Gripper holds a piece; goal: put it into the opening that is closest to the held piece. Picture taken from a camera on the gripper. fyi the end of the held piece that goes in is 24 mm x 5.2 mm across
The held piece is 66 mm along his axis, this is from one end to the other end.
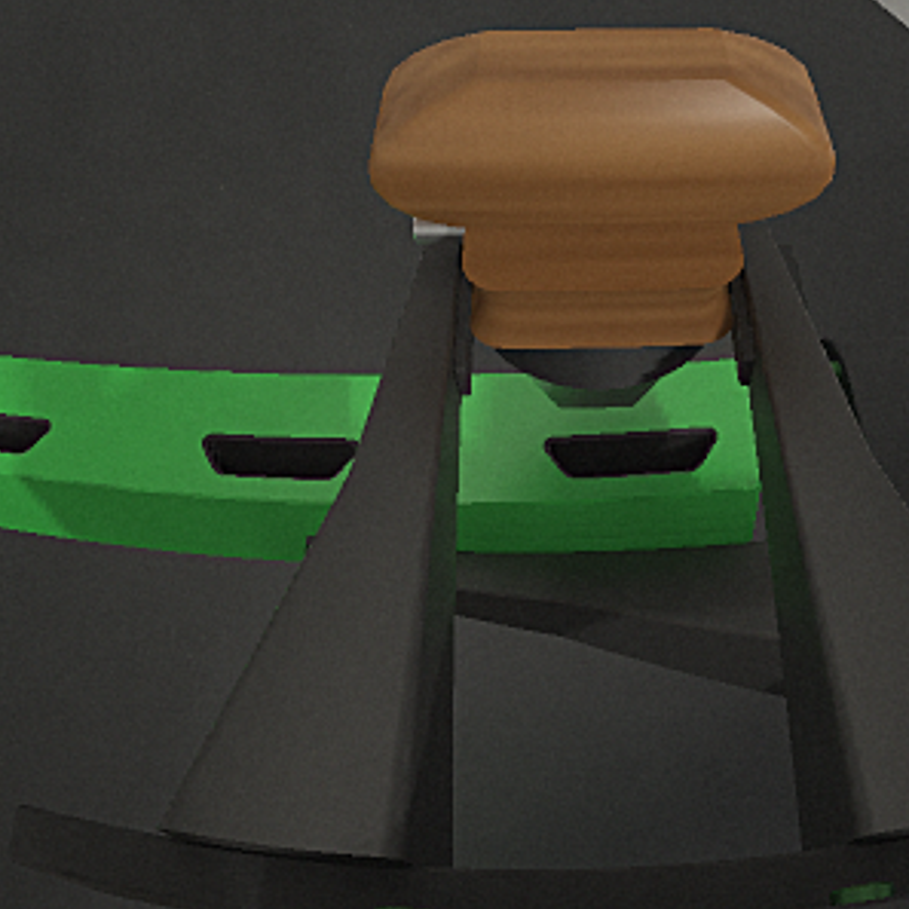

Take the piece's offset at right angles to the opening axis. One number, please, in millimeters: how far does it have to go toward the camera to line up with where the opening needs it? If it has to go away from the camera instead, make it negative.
+7 mm

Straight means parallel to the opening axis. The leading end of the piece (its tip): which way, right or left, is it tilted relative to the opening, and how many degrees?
Left, 4°

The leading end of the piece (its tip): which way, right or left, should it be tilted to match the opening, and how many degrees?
Right, 4°

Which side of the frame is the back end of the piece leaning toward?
Right

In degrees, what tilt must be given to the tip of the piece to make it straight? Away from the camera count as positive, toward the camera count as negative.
+2°

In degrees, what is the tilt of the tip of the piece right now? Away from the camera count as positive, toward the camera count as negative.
-2°

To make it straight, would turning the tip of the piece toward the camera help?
No

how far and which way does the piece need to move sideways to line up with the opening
5 mm right

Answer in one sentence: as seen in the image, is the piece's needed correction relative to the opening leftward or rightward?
Its needed correction is rightward.

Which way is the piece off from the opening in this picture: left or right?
left
